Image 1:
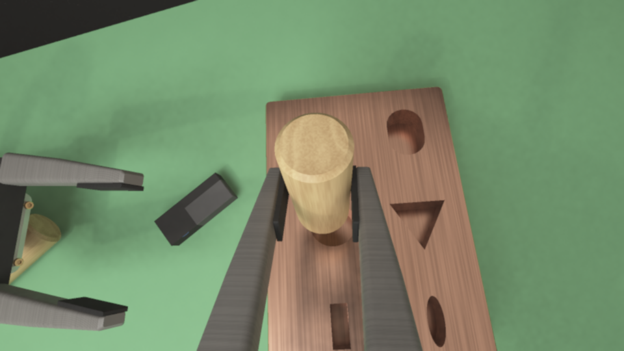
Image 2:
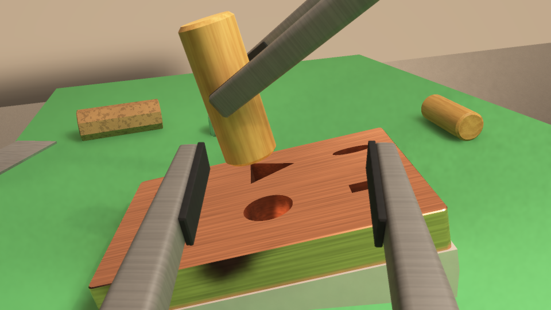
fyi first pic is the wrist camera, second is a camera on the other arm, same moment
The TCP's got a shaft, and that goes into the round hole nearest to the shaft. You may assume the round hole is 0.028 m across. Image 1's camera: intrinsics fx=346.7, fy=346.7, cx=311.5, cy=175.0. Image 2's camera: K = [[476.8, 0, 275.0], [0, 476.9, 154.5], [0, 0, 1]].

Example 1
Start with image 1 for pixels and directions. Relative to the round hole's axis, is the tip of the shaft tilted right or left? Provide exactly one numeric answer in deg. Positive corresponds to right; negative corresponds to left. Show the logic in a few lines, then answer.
Tip at (322, 209)
50 mm back along its center line: (317, 169)
If it were straight, that would be at (316, 178)
The difference has a component of 0.9 px right
At about 2.54 px/mm, that's 0.9 / 2.54 = 0.4 mm
Its rear end leans asin(0.4 / 50) = 0° that way
Answer: 0
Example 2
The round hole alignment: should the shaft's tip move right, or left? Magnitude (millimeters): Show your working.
Tip at (322, 209), round hole at (332, 223)
Gap along the axis ≈ 33.3 mm
Pushed straight in, it lands at (325, 222)
Its miss has a component of 6.9 px left
Scale that way ≈ 1.63 px/mm
Offset = 6.9 / 1.63 = 4.2 mm
Answer: right, 4.2 mm
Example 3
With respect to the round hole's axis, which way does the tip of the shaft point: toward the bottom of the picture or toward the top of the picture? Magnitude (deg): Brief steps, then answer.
Tip at (322, 209)
50 mm back along its center line: (317, 169)
If it were straight, that would be at (316, 178)
The difference has a component of 8.6 px toward the top of the picture
At about 2.4 px/mm, that's 8.6 / 2.4 = 3.6 mm
Its rear end leans asin(3.6 / 50) = 4° that way, so its tip points toward the bottom of the picture
Answer: down, 4 degrees
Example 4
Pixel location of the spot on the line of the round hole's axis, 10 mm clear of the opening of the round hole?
(332, 220)
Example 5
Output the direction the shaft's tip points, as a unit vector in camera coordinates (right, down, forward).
[0.07, 0.40, 0.91]
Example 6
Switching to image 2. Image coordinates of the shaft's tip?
(251, 155)
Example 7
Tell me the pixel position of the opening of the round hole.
(268, 207)
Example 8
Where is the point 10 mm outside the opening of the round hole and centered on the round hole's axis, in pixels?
(263, 191)
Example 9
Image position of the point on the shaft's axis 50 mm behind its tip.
(219, 63)
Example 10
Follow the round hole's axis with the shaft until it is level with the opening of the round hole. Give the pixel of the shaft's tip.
(266, 211)
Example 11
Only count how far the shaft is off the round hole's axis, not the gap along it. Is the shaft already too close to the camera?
Yes
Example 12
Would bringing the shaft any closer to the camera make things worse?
Yes
